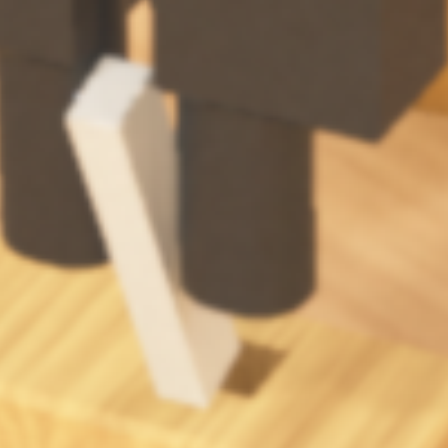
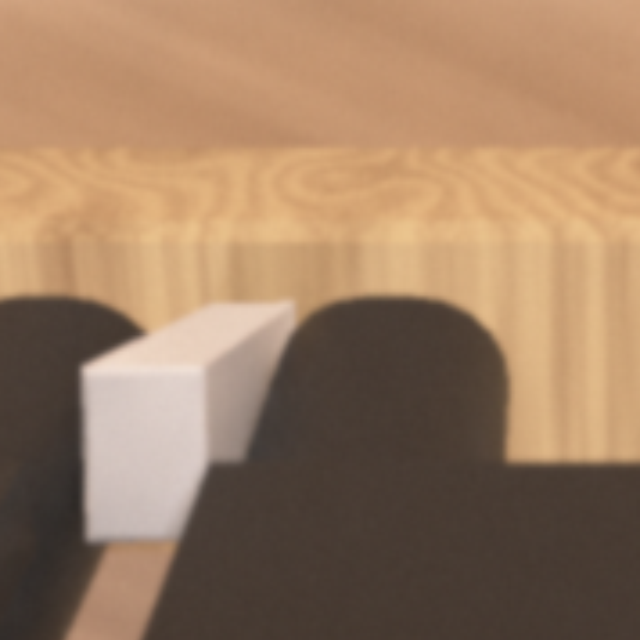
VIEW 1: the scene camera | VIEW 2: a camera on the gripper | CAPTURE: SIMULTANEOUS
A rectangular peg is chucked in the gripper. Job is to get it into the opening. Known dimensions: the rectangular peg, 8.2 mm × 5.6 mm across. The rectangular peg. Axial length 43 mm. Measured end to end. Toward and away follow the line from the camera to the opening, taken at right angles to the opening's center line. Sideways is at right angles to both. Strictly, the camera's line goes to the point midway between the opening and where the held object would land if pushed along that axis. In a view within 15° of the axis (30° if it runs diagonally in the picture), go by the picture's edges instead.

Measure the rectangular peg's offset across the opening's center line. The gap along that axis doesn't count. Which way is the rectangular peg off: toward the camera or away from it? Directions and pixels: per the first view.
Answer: Toward the camera, 2.9 mm.
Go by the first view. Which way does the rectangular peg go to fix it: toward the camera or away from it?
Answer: Away from the camera, 2.9 mm.
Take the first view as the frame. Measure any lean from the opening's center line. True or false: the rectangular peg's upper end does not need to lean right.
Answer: false
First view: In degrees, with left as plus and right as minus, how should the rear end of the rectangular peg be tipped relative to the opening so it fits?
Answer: -11°
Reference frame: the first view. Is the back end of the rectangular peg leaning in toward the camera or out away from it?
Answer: toward
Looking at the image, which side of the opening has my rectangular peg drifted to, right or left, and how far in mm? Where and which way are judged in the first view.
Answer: Left, 4.4 mm
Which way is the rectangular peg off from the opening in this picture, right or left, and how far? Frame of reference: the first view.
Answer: Left, 4.4 mm
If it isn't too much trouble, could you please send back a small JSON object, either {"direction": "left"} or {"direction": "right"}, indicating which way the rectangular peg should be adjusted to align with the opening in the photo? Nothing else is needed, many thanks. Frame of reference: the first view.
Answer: {"direction": "right"}
